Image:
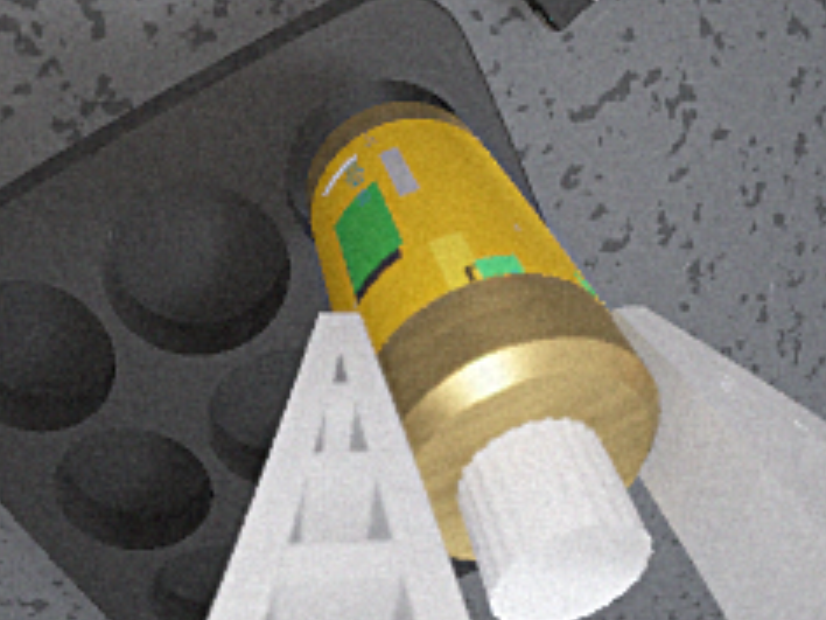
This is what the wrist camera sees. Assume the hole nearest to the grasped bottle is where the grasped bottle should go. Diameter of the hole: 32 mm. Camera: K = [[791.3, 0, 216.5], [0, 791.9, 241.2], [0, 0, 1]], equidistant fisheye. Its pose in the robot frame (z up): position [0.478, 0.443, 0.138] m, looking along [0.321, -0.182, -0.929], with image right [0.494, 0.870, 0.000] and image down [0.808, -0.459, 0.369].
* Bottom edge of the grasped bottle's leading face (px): [387, 253]
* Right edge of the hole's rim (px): [474, 177]
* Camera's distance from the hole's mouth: 13.0 cm
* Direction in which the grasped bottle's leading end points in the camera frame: [-0.02, -0.49, 0.87]
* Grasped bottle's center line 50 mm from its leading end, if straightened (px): [500, 342]
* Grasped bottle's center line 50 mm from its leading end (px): [496, 398]
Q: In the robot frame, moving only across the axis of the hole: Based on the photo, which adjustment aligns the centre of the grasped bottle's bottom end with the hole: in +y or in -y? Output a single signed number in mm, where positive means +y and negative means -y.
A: -0.9
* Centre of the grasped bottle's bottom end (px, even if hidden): [395, 184]
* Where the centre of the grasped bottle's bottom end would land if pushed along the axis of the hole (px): [385, 169]
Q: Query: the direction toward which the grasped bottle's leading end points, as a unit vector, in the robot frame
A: [-0.13, 0.05, -0.99]
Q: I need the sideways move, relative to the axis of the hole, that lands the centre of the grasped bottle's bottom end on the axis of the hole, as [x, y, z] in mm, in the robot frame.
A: [0.7, -0.9, 0.0]
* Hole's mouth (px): [382, 175]
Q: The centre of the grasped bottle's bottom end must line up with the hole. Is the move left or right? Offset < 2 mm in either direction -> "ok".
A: ok
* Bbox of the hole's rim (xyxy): [285, 79, 474, 264]
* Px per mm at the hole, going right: 6.0
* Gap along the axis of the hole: 8.1 mm
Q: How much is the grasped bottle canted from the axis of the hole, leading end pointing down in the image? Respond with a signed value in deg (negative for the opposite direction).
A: -7.8
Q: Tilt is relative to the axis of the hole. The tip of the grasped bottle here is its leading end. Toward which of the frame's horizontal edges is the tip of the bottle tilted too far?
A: Toward the top edge
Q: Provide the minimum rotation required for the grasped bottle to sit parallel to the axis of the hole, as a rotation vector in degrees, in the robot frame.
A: [-3, -7, 0]
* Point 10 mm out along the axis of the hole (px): [395, 195]
